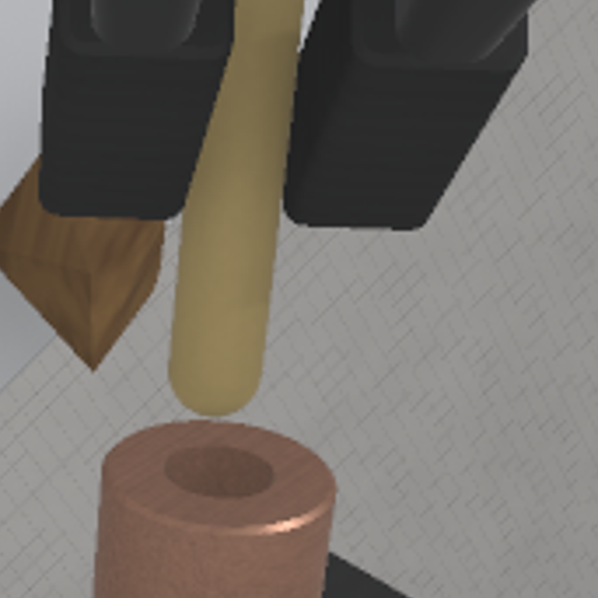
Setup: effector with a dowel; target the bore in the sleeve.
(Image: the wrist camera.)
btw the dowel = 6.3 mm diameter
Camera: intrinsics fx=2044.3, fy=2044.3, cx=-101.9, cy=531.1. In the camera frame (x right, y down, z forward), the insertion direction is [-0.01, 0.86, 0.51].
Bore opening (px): (218, 471)
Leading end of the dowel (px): (210, 413)
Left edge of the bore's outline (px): (163, 465)
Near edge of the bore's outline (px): (216, 497)
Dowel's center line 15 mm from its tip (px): (232, 197)
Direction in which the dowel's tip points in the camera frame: [-0.03, 0.90, 0.43]
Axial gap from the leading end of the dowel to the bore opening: 6.4 mm
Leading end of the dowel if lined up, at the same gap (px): (227, 389)
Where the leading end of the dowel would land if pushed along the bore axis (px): (202, 495)
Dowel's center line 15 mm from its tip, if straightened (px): (232, 203)
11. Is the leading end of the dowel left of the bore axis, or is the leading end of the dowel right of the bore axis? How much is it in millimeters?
1.0 mm left
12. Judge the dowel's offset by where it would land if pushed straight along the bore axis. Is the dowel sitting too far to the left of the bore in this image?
Yes
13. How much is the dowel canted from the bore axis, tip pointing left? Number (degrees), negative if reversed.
0
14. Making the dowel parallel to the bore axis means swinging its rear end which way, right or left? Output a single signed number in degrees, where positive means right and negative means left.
0
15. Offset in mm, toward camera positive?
3.8 mm
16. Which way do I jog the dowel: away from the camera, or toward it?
away
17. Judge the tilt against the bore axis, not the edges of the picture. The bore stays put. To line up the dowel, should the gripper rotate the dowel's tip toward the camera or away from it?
Rotate the tip 5° away from the camera.
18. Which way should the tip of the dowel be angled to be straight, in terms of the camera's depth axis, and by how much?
Away from the camera, 5°
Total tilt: 5 degrees
